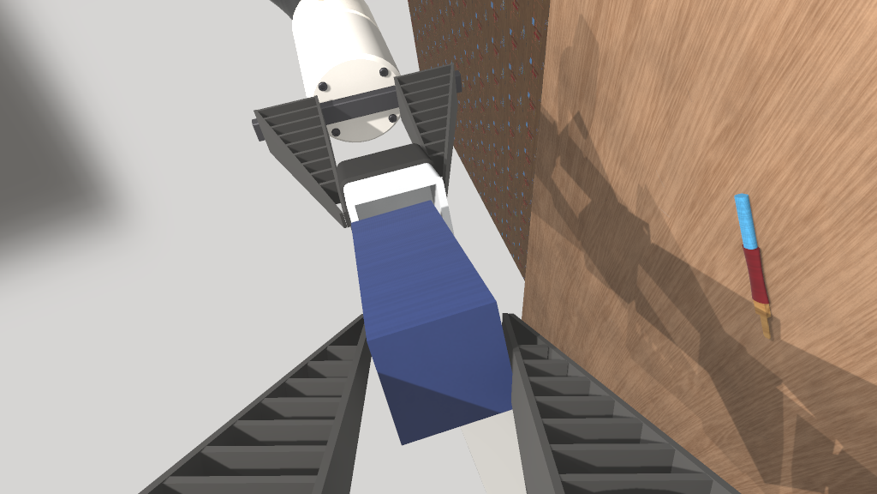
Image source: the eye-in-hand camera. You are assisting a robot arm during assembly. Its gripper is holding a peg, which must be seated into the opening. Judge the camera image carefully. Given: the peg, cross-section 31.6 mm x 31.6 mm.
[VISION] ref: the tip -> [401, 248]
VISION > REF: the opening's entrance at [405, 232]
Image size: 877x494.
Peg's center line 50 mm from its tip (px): [421, 304]
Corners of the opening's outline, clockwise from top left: [354, 205], [436, 183], [451, 257], [375, 278]
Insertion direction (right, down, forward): [-0.21, -0.39, 0.90]
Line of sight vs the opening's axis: 23 deg
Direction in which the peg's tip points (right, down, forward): [-0.19, -0.34, 0.92]
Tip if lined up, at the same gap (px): [408, 240]
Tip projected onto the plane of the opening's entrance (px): [398, 239]
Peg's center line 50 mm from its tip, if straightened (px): [426, 311]

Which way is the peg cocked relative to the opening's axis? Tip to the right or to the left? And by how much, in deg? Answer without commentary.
Right, 1 deg

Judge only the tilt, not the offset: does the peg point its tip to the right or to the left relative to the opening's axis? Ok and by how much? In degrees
Right, 1 deg

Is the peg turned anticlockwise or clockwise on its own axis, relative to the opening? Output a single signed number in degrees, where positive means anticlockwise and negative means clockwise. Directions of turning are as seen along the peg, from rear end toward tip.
1

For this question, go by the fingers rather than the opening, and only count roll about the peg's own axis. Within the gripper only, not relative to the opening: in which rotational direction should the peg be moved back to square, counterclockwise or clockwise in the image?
Clockwise

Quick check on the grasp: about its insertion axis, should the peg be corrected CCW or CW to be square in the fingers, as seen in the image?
CW

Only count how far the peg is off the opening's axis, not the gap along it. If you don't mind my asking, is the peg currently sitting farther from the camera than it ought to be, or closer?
farther

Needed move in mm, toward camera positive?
1.9 mm

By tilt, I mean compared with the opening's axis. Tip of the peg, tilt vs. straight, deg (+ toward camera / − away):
-3°

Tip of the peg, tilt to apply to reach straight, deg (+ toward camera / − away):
3°
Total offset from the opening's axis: 4.2 mm
